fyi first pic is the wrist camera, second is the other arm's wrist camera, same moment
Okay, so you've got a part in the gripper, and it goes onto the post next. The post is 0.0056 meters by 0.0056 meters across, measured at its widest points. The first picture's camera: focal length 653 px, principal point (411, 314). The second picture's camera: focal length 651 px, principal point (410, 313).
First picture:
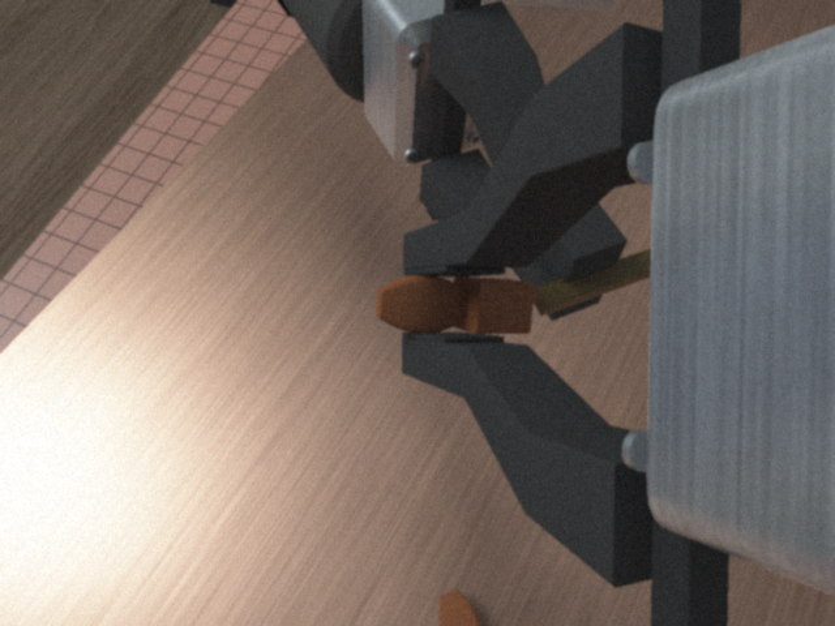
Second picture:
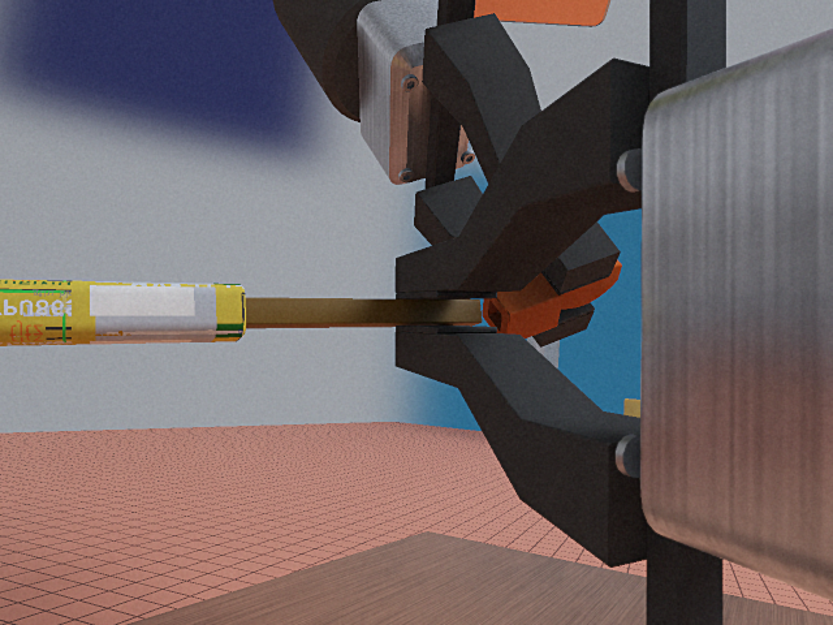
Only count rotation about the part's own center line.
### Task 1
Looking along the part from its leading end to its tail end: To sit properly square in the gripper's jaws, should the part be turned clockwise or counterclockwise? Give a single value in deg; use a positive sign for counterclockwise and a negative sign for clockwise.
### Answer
-7

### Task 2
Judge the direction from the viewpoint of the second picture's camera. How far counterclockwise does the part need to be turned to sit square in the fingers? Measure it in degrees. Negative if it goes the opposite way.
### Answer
-7

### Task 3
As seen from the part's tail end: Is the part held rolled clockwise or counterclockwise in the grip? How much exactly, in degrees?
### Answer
Clockwise, 7 degrees

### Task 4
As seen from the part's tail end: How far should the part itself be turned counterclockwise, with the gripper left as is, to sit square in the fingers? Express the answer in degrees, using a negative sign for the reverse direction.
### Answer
7
